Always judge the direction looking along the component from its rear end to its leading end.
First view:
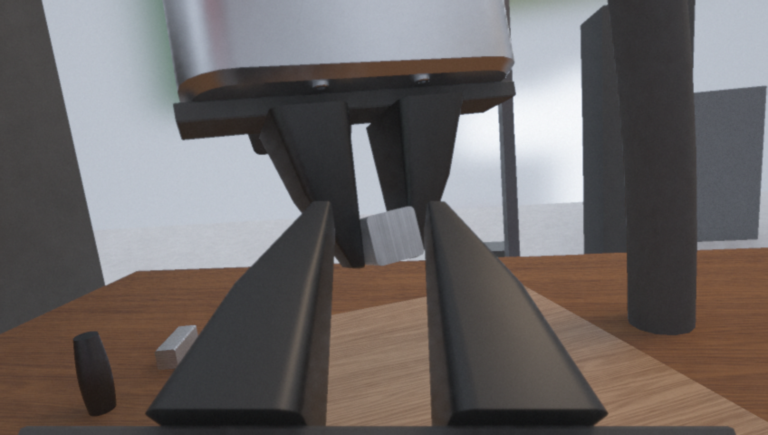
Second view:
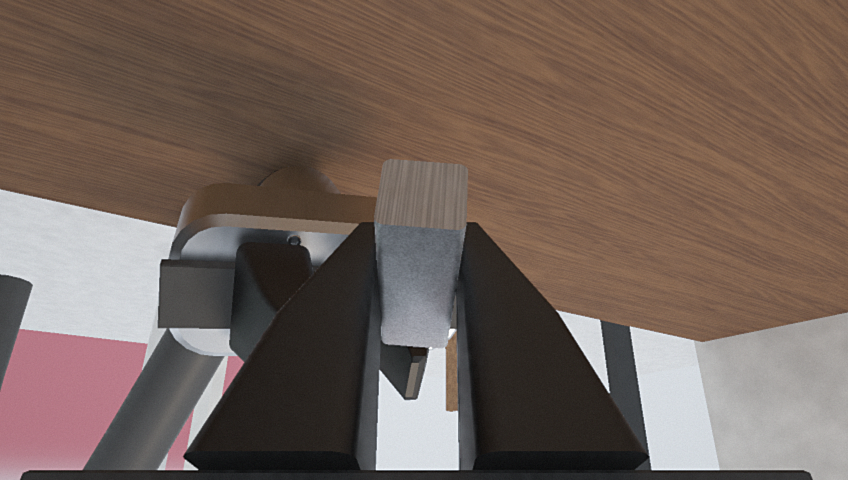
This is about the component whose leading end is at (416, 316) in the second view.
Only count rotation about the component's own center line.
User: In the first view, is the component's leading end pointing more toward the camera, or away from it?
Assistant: Toward
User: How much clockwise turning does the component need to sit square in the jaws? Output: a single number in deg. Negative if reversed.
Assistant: -4
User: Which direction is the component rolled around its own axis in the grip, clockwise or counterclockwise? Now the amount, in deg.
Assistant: Clockwise, 4°
